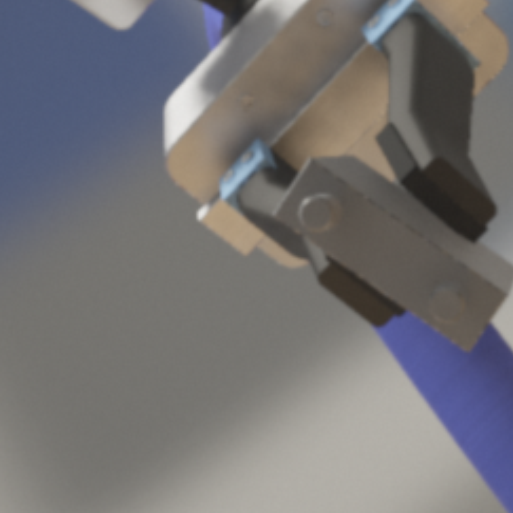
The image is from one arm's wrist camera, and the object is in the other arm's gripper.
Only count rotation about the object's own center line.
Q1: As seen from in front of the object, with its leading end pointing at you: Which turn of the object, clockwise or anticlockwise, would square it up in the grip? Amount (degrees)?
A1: clockwise, 11 degrees

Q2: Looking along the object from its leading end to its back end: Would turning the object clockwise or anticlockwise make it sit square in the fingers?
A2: clockwise

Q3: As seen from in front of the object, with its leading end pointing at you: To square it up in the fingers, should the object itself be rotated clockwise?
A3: yes
